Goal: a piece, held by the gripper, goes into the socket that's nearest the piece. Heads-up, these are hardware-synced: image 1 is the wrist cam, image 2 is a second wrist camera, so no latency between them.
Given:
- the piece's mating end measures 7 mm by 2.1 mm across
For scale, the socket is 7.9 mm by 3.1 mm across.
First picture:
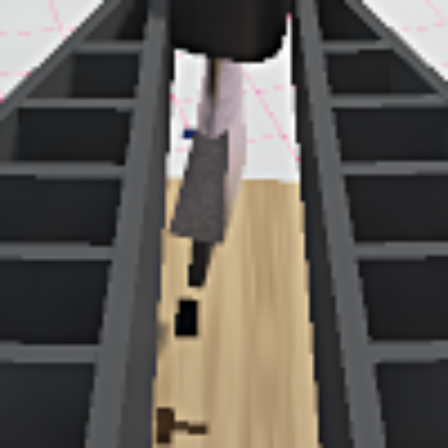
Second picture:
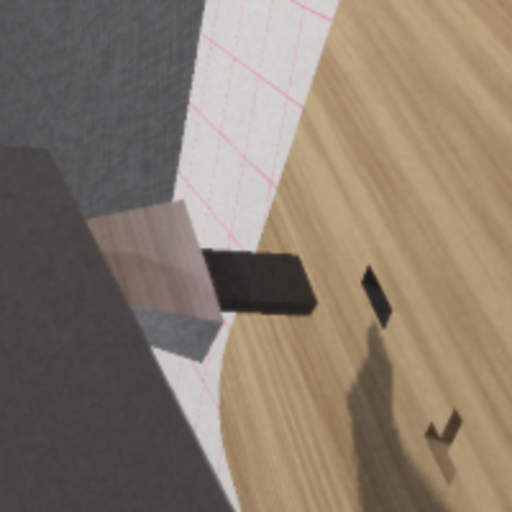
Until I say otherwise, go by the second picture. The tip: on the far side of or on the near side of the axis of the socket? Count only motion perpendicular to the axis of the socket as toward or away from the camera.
near side
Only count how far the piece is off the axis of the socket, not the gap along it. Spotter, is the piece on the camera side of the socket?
Yes
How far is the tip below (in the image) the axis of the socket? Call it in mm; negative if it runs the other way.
-0.6
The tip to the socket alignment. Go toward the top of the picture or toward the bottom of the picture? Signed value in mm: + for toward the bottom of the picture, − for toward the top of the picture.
0.6
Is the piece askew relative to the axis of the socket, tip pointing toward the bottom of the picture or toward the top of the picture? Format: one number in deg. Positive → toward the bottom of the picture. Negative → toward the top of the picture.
-0.7
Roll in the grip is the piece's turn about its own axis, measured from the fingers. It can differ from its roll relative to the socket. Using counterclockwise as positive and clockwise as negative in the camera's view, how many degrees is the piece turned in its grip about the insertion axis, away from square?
-9.8°
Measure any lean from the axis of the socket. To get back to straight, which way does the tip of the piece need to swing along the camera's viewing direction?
Toward the camera
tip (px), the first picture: (200, 270)
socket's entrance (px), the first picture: (187, 318)
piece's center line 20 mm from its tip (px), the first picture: (214, 149)
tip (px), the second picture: (304, 285)
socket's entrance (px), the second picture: (376, 296)
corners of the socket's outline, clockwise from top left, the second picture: (368, 262), (393, 310), (384, 331), (360, 283)
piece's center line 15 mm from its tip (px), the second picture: (174, 277)
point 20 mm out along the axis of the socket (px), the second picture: (199, 283)
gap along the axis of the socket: 8.8 mm
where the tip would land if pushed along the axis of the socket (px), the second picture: (382, 290)
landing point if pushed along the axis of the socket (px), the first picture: (198, 322)
